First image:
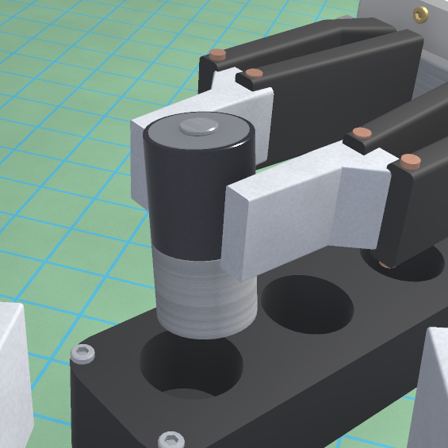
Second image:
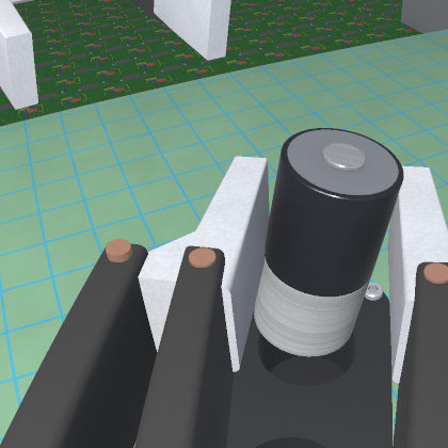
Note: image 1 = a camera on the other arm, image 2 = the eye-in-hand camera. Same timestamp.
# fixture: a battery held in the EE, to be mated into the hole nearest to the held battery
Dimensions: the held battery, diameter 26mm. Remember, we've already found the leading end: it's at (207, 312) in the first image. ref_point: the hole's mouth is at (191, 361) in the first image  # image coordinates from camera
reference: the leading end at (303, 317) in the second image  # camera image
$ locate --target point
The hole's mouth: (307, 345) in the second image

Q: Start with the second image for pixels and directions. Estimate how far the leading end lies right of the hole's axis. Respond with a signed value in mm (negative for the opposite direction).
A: -0.9

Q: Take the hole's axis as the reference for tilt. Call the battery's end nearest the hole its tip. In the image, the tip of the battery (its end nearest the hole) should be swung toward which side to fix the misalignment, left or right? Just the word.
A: right

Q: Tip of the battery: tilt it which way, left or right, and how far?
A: 9° to the right

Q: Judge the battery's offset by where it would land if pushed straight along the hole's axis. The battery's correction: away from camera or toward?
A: Away from the camera.

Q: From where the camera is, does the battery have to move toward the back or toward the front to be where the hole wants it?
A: back
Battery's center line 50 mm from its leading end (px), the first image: (198, 129)
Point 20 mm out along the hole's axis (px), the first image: (196, 303)
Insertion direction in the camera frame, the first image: [-0.10, 0.80, 0.59]
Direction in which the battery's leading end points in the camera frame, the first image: [0.02, 0.87, 0.49]
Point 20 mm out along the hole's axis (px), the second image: (307, 298)
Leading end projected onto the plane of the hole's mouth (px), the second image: (304, 354)
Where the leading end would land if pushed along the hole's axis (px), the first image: (202, 358)

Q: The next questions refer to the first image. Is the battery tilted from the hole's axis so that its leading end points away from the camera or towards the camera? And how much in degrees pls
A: Towards, 6°

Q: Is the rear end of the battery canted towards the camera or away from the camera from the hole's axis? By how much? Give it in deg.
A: Away, 6°
